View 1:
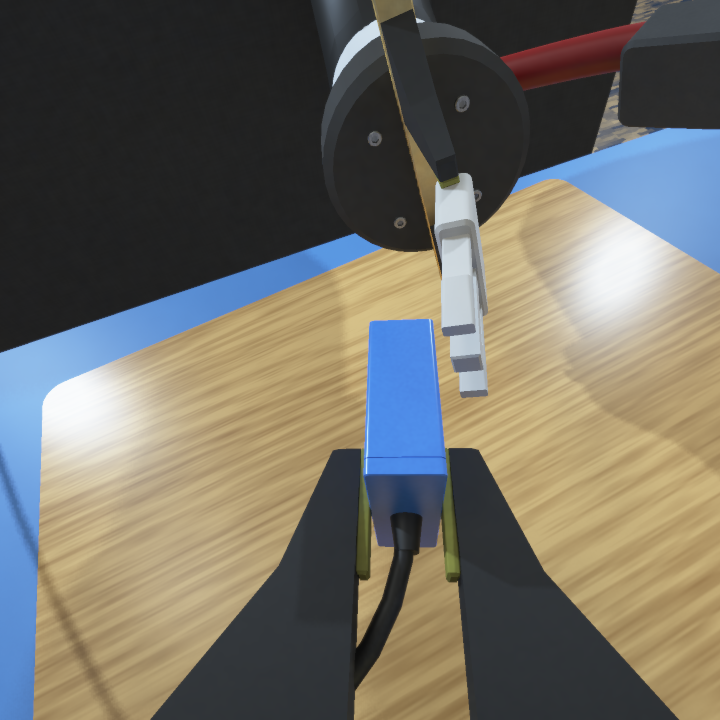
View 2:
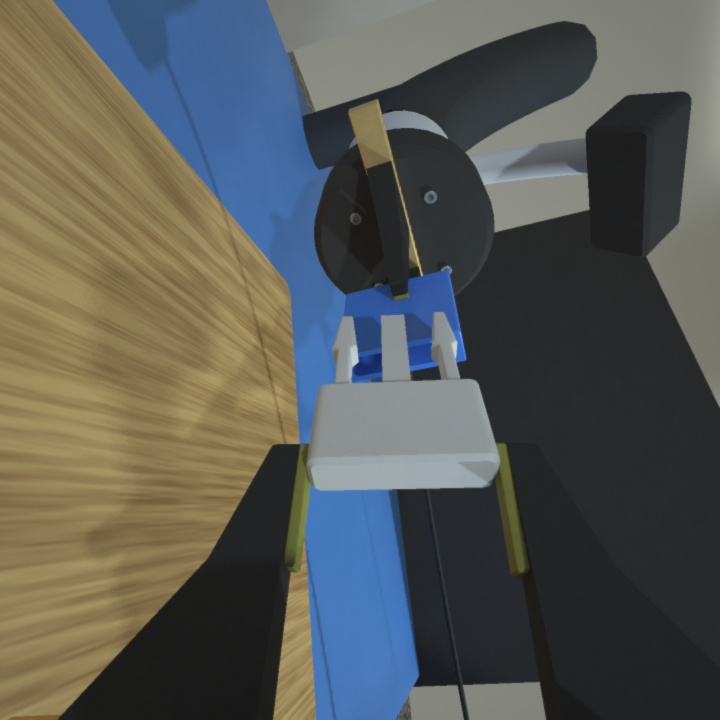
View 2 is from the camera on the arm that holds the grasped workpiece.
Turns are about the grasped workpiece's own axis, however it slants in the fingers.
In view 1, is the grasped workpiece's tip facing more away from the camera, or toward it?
Toward

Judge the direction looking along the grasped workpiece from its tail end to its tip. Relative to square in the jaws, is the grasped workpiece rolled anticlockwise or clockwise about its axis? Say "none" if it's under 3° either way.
none
